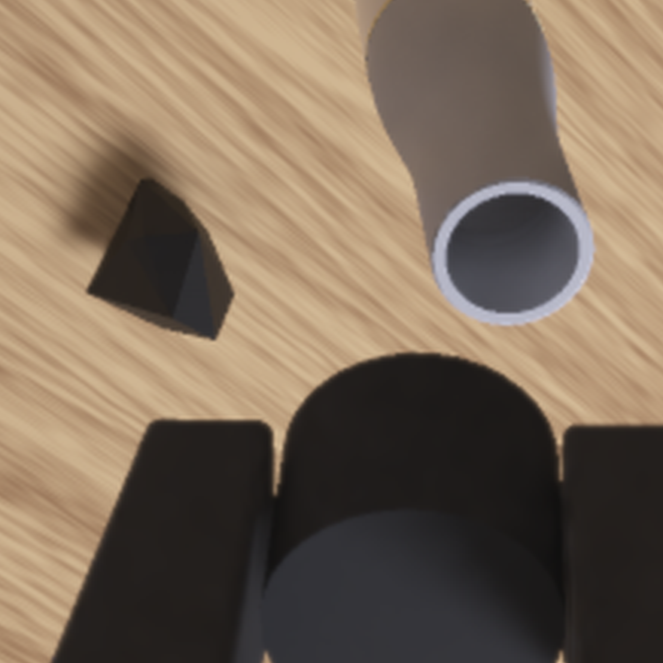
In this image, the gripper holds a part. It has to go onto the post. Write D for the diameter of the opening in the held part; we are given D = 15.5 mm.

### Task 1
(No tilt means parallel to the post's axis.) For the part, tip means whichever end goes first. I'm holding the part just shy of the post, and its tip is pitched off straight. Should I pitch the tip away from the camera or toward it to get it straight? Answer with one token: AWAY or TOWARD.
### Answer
AWAY
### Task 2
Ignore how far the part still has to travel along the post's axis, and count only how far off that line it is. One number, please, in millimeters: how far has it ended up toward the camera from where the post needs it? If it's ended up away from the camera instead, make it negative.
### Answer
+8.4 mm
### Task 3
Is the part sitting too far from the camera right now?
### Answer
No
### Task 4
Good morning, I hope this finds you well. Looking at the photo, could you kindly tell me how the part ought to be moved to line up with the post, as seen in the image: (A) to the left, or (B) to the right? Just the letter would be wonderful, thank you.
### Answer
B
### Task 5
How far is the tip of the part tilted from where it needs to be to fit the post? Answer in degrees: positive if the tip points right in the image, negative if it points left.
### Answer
+8.3°
